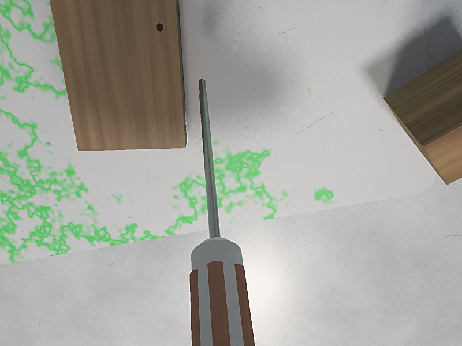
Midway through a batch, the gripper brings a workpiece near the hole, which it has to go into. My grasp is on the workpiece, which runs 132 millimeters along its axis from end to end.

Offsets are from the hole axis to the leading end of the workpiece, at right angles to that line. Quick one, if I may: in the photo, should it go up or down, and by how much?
Up, 21.3 mm

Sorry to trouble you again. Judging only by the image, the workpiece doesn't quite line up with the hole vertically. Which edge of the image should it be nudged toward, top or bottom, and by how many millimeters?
Top, 21.3 mm

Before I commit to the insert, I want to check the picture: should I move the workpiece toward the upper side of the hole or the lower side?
Move it toward the upper side in the picture.

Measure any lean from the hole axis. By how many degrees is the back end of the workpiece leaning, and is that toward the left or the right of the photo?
4°, toward the right.

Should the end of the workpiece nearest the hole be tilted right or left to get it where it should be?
right

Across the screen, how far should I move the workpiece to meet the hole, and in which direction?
17.7 mm to the left

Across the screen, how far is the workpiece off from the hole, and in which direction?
17.7 mm to the right

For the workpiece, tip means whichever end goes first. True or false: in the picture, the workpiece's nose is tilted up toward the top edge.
True

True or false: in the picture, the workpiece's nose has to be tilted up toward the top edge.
False
